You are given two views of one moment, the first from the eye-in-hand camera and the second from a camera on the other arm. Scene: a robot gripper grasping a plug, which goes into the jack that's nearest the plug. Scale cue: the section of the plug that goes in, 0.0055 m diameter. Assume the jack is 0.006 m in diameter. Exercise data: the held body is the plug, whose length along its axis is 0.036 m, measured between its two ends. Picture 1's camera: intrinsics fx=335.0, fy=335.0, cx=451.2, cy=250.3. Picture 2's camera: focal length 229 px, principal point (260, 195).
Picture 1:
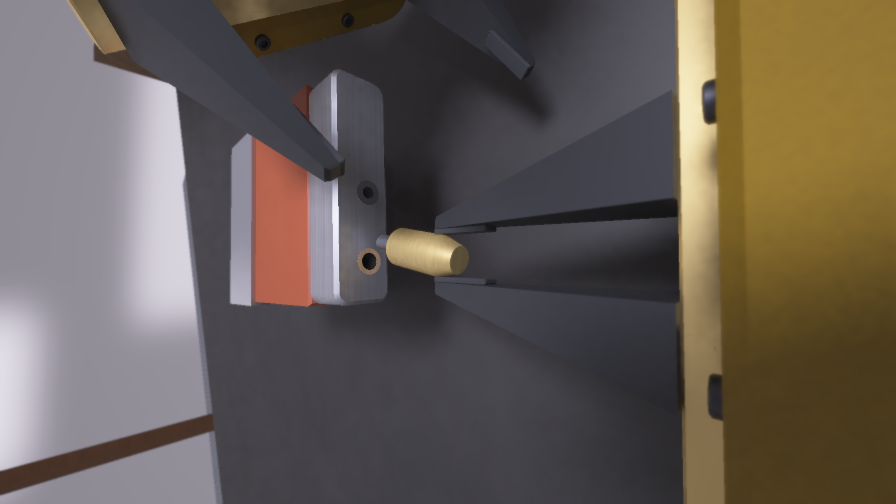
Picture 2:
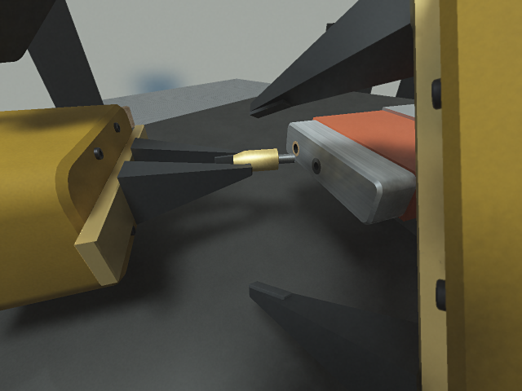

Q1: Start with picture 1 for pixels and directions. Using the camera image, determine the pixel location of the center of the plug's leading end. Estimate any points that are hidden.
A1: (381, 242)
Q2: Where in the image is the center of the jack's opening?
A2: (369, 261)
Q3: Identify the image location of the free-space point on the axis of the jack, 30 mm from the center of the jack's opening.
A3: (428, 255)
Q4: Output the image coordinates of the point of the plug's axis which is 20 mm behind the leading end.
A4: (419, 251)
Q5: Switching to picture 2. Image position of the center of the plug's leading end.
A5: (295, 158)
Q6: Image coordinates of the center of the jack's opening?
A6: (295, 148)
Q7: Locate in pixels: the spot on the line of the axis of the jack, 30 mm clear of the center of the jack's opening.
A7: (248, 155)
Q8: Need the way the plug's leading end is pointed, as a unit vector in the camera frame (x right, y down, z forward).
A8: [0.99, -0.08, 0.08]
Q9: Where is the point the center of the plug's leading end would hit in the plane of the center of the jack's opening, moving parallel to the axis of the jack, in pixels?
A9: (300, 157)
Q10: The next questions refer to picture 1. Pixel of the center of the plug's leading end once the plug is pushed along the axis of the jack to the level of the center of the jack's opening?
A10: (376, 243)
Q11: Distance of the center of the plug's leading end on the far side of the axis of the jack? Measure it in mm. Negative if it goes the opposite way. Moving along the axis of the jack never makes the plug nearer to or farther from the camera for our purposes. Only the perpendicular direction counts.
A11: 4
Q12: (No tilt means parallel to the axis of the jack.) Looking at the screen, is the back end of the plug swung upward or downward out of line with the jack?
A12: downward
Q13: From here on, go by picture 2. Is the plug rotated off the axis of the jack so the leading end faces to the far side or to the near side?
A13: near side
